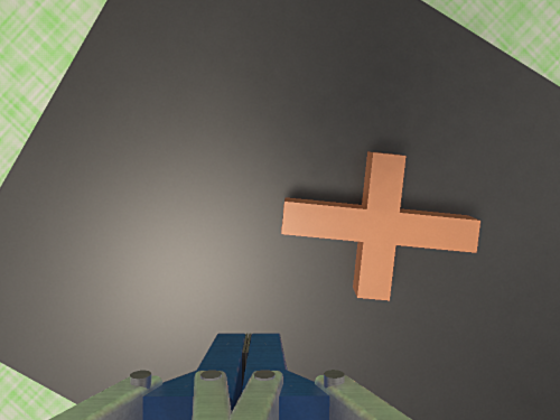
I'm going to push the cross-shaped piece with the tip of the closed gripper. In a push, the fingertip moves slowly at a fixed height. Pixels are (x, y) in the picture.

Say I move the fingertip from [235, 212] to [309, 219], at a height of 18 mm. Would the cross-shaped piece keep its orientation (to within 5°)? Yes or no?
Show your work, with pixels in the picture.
In the picture, it goes mostly right.
The center of mass is at [378, 224].
The push's line passes through the center of mass.
Pushing right, through the center of mass, slides it with almost no turn.
Answer: Yes
